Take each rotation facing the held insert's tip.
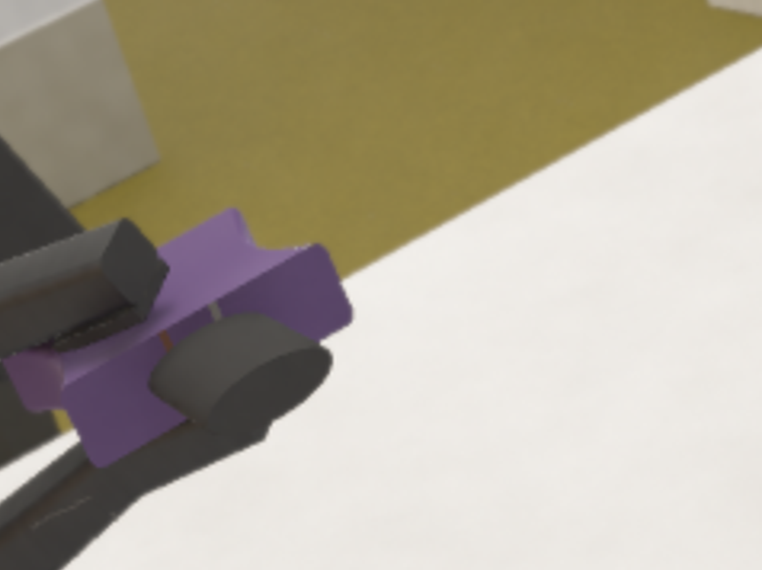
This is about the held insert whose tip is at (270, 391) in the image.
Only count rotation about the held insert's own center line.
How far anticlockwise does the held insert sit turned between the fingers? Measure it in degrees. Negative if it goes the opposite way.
-16
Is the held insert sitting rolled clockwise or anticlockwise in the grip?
clockwise
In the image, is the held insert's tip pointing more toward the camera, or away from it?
toward
